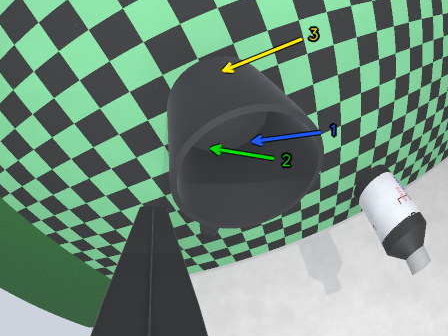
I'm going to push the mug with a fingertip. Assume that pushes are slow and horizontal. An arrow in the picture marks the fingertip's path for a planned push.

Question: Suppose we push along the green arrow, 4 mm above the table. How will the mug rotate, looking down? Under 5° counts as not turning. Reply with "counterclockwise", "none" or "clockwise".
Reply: clockwise
